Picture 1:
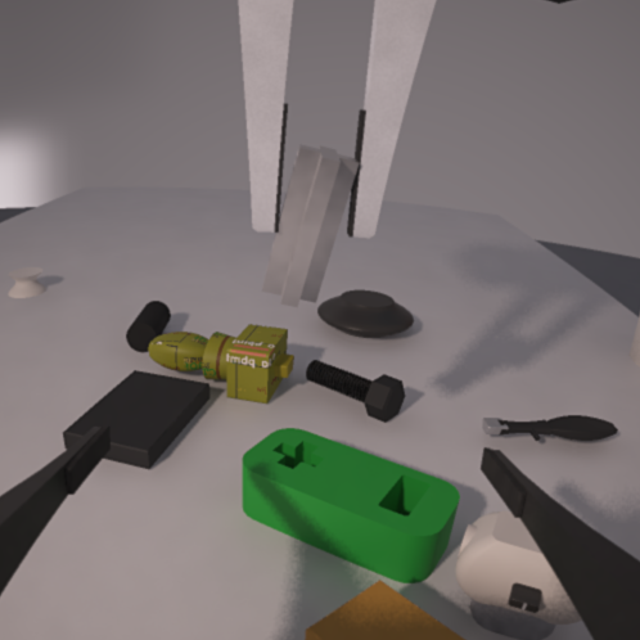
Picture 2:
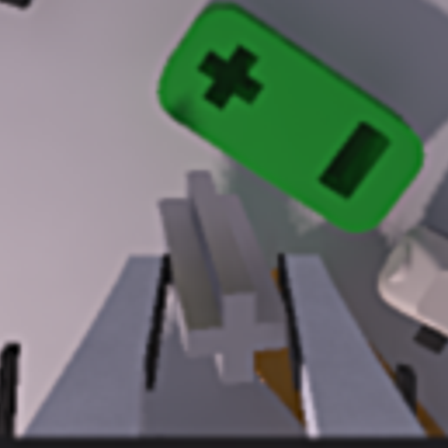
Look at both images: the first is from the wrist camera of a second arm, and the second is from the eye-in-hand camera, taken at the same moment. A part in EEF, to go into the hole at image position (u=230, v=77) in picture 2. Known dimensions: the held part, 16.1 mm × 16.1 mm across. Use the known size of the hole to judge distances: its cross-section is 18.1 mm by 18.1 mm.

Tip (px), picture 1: [288, 293]
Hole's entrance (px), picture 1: [298, 454]
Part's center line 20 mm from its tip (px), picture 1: [306, 230]
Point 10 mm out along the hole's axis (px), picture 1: [299, 430]
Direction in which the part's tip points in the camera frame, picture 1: [-0.29, 0.79, 0.54]
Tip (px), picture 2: [197, 207]
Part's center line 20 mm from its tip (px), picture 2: [213, 259]
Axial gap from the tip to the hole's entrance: 64 mm
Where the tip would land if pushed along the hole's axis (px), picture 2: [204, 124]
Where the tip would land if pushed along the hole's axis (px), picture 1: [279, 475]
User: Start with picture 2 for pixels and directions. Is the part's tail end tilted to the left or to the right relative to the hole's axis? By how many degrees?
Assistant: 10° right
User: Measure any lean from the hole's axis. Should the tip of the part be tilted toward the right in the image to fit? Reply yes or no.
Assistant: yes
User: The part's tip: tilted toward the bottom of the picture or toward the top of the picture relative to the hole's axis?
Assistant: Up
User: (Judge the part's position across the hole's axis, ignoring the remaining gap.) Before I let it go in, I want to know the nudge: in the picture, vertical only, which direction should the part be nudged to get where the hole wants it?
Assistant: Up
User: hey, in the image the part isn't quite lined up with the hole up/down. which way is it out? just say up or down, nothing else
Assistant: down
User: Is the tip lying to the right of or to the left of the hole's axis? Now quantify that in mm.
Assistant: 7 mm left
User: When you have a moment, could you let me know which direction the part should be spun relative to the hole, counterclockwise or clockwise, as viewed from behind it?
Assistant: Clockwise
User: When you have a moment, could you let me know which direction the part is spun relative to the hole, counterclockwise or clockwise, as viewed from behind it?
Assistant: Counterclockwise
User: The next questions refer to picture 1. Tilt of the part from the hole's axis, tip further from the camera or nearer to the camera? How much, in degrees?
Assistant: 7° further
